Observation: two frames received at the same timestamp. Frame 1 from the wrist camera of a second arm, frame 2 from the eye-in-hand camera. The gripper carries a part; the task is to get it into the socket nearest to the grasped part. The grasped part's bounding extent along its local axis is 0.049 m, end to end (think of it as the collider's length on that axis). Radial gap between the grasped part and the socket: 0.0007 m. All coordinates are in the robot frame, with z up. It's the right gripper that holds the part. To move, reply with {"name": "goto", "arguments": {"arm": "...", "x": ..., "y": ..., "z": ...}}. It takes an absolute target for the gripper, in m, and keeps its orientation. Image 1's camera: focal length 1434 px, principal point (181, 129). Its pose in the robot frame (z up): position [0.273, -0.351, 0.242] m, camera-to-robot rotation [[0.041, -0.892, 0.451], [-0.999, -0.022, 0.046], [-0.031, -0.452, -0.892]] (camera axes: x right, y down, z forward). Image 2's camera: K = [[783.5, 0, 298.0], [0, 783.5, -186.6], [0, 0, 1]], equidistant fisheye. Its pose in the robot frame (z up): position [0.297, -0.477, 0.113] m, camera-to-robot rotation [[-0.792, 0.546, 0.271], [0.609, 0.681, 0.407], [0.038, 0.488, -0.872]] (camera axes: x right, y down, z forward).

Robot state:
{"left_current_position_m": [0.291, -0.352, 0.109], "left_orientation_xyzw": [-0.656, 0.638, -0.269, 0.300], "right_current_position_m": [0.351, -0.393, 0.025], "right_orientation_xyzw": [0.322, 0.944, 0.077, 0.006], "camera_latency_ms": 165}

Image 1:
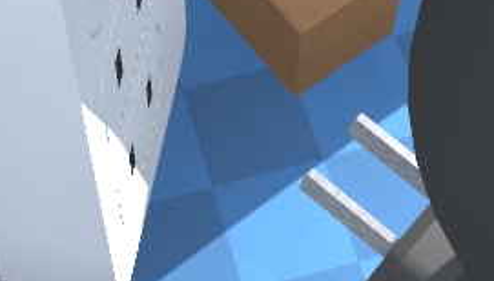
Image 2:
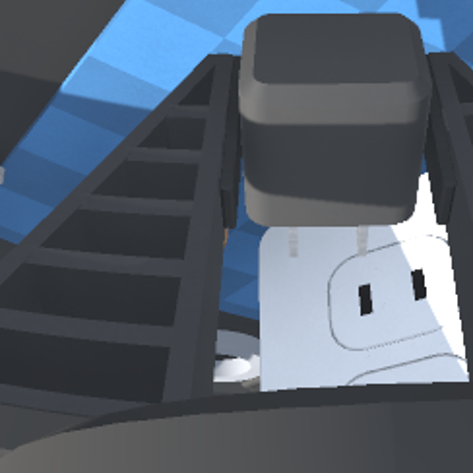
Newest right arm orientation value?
[0.322, 0.944, 0.077, 0.006]
